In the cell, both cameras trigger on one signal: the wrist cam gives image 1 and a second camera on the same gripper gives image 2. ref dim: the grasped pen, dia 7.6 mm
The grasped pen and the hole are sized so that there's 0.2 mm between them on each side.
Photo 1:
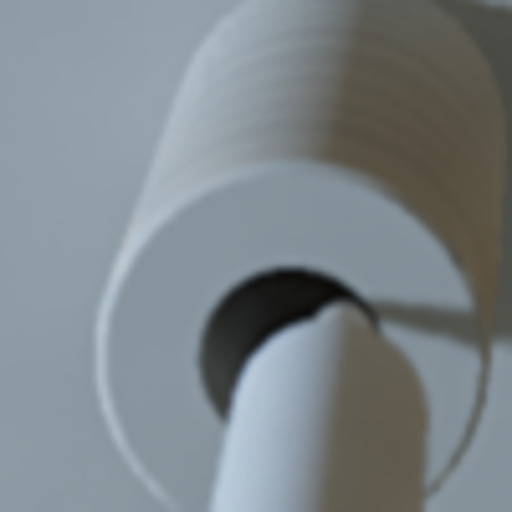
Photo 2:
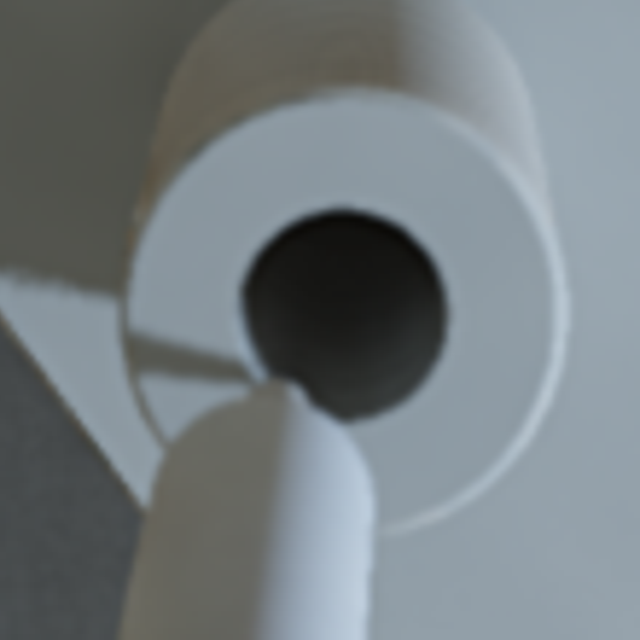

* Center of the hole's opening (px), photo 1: (292, 359)
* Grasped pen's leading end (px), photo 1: (347, 305)
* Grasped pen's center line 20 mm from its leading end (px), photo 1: (327, 450)
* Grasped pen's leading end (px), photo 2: (278, 381)
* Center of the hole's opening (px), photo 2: (342, 315)
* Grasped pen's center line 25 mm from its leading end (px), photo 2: (249, 590)
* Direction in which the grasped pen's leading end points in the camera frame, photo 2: [0.00, 0.00, 1.00]
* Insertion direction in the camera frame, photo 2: [-0.02, 0.04, 1.00]
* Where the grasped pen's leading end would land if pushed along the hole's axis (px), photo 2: (278, 380)
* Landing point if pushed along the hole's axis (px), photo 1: (348, 304)
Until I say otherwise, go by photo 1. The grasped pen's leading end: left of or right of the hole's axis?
Right
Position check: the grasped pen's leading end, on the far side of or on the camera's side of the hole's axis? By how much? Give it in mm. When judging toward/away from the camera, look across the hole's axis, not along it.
Camera's side, 2.8 mm
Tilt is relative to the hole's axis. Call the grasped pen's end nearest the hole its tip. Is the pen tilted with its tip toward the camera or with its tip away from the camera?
It's tilted 3° with its tip away from the camera.
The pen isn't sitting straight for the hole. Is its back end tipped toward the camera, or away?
Toward
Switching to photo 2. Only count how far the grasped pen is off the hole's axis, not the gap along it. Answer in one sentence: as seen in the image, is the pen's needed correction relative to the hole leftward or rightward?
Its needed correction is rightward.
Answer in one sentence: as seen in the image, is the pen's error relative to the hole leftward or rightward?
Its error is leftward.
